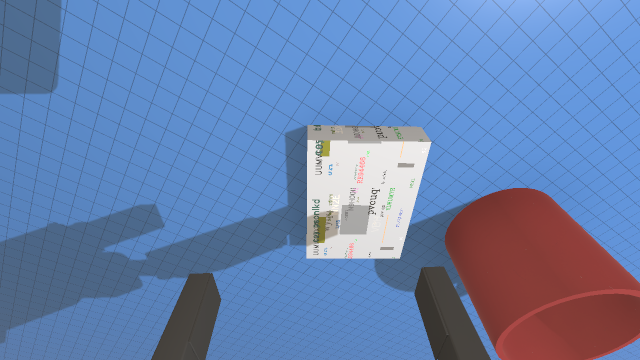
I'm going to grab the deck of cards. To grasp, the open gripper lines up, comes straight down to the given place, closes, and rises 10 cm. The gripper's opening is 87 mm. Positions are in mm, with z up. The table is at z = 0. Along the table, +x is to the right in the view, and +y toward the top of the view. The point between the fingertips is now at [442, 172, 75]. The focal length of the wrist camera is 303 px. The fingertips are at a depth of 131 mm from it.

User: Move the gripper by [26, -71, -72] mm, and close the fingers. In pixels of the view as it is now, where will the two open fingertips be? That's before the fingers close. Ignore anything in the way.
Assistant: [293, 261] and [406, 258]

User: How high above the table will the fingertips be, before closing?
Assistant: 2 mm

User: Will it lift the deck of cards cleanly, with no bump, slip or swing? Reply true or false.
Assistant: false
